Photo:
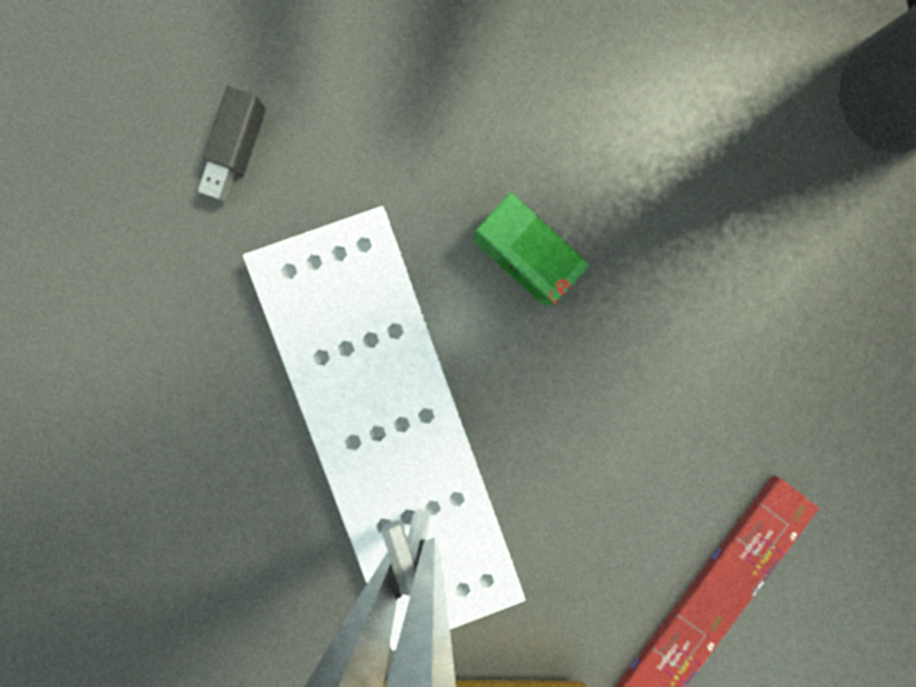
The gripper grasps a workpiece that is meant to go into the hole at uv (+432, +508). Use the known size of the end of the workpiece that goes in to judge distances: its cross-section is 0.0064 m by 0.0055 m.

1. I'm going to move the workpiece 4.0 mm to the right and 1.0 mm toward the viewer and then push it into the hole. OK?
Not yet. Tilt the workpiece's rear end 3° to the right, pivoting on its tip. Then make that move, and guide it straight in.
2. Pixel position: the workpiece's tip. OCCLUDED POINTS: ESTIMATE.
(421, 515)
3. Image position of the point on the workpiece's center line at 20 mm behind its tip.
(416, 539)
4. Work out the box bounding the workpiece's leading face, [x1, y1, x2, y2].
[413, 507, 429, 523]
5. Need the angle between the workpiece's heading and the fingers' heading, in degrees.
0
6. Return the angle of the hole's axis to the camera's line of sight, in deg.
22
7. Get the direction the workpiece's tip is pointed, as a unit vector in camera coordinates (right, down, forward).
[0.00, 0.00, 1.00]
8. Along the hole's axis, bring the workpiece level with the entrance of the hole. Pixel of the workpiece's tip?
(422, 510)
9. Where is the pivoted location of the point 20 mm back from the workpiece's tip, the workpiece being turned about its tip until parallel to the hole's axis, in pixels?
(419, 541)
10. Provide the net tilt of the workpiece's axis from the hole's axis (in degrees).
3
